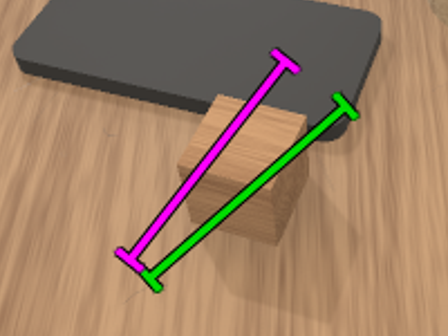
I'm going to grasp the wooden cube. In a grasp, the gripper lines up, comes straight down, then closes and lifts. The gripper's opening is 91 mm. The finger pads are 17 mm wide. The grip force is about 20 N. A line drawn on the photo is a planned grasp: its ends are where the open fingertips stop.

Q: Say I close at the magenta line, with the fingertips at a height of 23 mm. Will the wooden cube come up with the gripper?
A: Yes.
